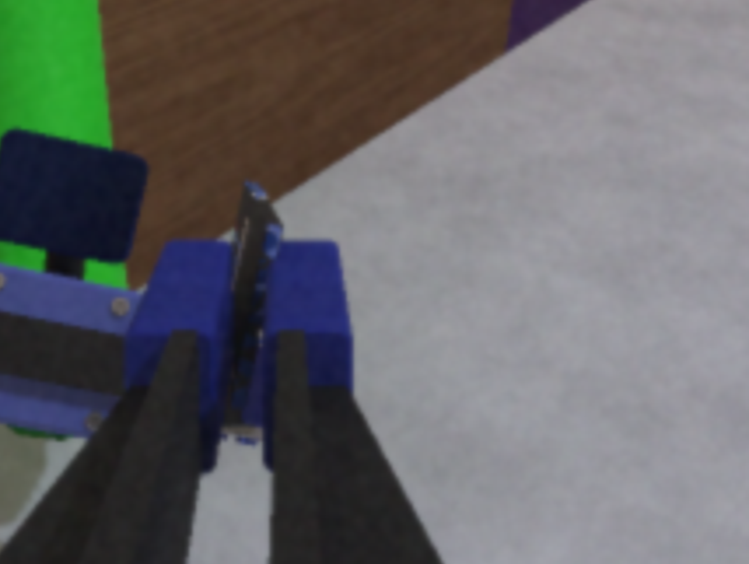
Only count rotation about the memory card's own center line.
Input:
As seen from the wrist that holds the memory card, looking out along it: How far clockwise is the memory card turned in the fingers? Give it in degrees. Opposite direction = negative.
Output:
12
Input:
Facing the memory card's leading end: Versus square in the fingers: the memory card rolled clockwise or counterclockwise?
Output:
counterclockwise
